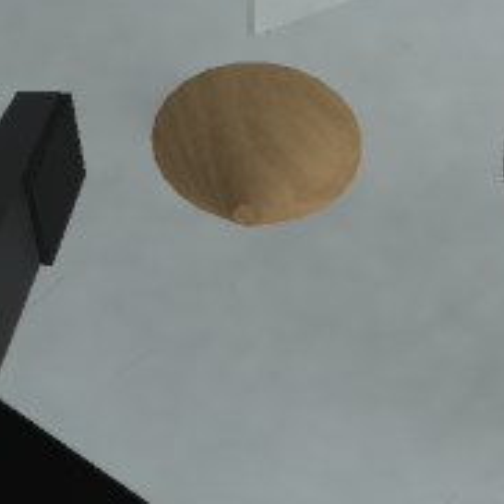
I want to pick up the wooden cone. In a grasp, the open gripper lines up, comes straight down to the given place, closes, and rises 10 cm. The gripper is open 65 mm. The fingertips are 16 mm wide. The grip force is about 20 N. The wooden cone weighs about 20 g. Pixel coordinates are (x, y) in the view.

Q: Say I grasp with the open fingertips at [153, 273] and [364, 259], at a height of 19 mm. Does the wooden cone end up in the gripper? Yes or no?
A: No
